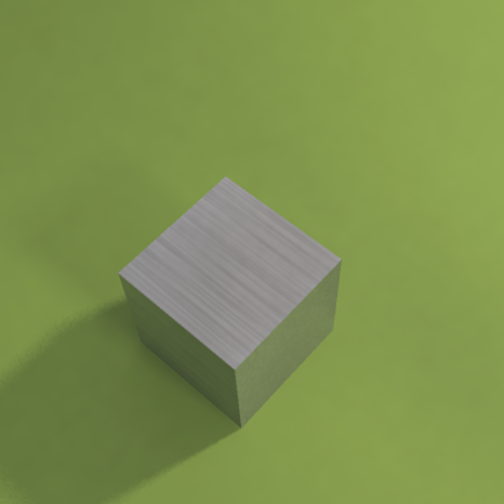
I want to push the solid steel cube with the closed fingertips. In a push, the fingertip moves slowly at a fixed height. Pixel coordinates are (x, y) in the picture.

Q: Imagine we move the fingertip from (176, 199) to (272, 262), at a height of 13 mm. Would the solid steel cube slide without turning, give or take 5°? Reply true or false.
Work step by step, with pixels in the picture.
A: In the picture, it goes mostly right.
The center of mass is at (233, 303). Projected to the push's height, it's at (234, 315).
The push's line passes above the center of mass.
Pushing right, above the center of mass, turns it clockwise.
Answer: false
